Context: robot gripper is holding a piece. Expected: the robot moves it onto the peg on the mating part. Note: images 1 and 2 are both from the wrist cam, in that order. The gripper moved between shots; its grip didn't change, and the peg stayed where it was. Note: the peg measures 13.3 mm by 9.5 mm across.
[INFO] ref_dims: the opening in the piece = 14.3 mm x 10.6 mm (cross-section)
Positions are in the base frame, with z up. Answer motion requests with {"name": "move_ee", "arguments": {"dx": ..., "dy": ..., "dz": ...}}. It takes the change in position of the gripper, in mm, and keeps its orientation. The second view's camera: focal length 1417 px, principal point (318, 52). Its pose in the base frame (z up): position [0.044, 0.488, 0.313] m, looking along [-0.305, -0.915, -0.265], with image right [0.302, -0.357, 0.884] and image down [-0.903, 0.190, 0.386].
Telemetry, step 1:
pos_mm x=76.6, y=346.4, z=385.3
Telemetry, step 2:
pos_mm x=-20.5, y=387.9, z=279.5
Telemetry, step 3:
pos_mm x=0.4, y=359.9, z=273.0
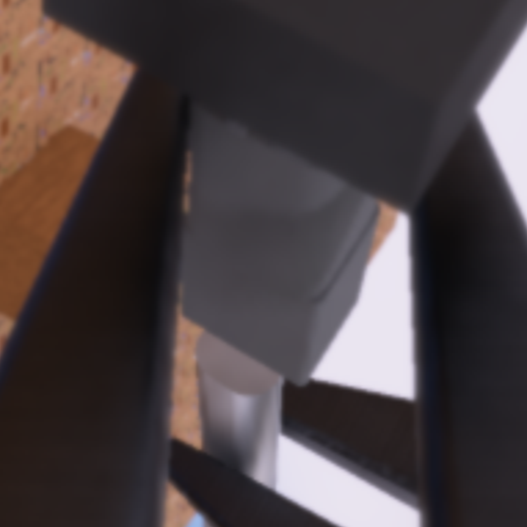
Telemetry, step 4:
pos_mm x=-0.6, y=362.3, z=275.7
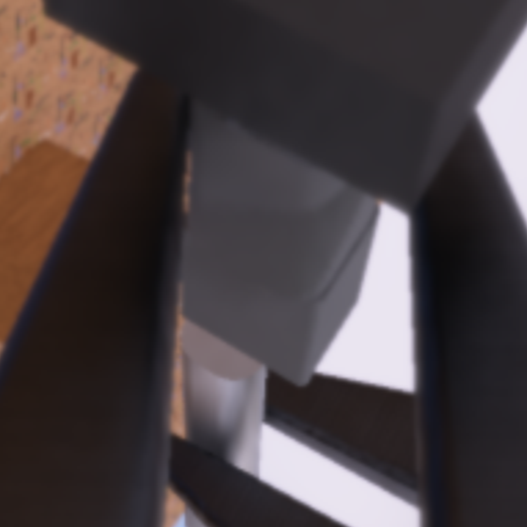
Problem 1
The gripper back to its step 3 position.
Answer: {"name": "move_ee", "arguments": {"dx": 1.0, "dy": -2.4, "dz": -2.7}}
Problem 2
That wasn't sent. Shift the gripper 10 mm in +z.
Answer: {"name": "move_ee", "arguments": {"dx": 0.0, "dy": 0.0, "dz": 10.0}}
